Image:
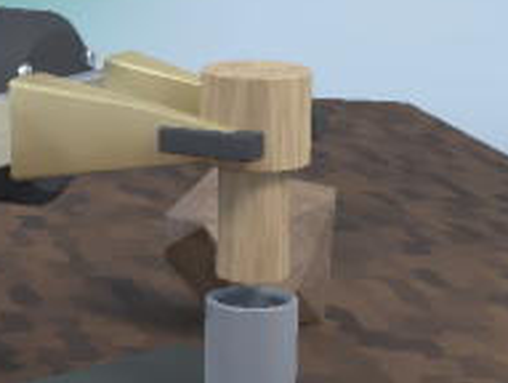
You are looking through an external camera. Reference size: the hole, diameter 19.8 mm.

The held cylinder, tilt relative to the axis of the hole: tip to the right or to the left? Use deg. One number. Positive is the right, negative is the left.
0

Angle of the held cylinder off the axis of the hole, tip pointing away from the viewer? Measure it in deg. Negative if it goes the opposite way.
0

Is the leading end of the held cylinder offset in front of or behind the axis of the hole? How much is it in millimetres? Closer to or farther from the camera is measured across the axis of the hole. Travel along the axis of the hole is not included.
Unclear from this view: probably between 8.0 mm in front and 4.0 mm behind. I'd look again from closer, or from another side.
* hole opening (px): [252, 297]
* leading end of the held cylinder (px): [252, 274]
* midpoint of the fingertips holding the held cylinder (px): [290, 135]
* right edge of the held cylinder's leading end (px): [287, 275]
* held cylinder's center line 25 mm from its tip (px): [254, 184]
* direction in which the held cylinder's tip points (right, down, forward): [-0.02, 0.95, 0.31]
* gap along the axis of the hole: 6.7 mm
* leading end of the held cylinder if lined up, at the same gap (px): [252, 274]
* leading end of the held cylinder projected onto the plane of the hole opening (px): [251, 297]
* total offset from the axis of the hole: 0.0 mm
